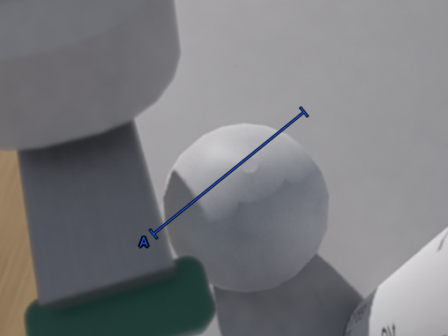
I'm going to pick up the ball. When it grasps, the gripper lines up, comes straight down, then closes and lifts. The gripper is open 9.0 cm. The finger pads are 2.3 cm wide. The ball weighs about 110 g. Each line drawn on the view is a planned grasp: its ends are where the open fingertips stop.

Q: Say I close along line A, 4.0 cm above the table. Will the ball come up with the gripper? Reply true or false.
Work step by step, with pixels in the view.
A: Open fingertips: [153, 233] and [304, 111]
Way in: clear.
The fingers overlap it by 3.0 cm from their tips.
Width at the pads: 6.8 cm
Once gripped, the pads press on it about 15° from head-on.
Weight: about 110 g
Center of mass: [244, 209], 1.5 cm horizontally from the middle of where it's gripped
The pads can hold that.
Answer: true
